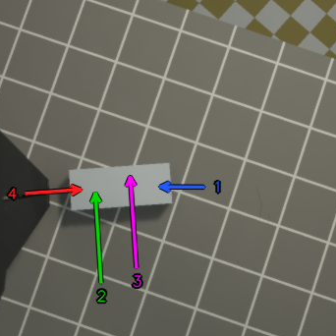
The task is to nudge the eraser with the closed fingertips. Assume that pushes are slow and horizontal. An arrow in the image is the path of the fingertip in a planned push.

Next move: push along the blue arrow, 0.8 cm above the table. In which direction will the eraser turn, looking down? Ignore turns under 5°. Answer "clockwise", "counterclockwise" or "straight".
straight

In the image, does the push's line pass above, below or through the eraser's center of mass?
Through it

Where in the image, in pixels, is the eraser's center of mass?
[121, 186]

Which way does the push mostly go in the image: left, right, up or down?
left

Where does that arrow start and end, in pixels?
From [203, 187] to [160, 186]
